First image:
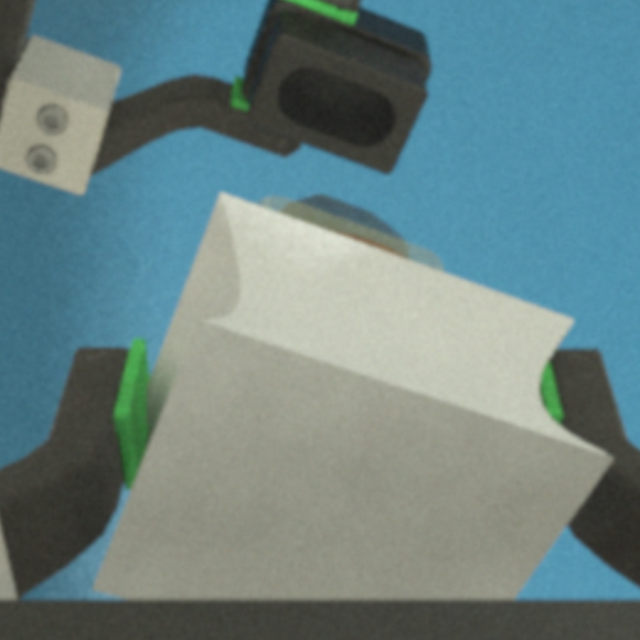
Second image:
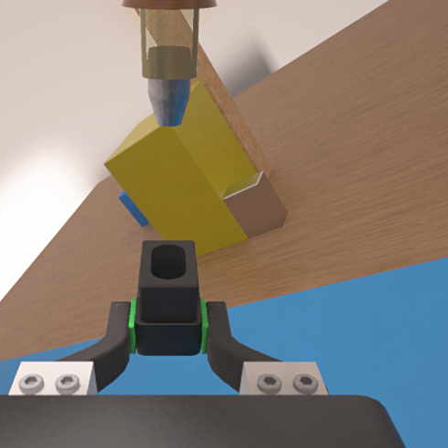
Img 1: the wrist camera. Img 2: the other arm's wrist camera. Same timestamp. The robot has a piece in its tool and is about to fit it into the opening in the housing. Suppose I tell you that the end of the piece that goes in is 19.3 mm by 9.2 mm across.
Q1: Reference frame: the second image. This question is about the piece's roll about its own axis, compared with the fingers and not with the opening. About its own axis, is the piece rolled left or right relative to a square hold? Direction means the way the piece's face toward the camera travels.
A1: left
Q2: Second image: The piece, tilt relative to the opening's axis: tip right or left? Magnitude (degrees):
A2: 0°
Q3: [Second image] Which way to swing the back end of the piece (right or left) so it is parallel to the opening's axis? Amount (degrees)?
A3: 0°
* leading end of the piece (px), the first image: (340,220)
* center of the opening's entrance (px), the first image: (337,108)
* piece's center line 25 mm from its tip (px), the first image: (341,317)
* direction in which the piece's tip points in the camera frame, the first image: [0.00, -0.61, 0.79]
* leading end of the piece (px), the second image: (169,119)
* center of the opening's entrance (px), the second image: (168,260)
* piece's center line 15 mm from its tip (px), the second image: (169,44)
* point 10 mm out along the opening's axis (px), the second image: (168,229)
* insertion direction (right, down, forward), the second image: [0.00, 0.78, 0.62]
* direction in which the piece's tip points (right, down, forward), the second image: [0.00, 0.77, 0.63]
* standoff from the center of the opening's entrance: 38 mm
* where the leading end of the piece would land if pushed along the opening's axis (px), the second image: (169,260)
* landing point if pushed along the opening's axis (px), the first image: (338,109)
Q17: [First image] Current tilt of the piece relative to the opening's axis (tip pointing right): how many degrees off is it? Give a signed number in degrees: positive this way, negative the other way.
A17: 1
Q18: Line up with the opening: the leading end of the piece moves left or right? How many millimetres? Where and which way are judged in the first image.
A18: 0 mm
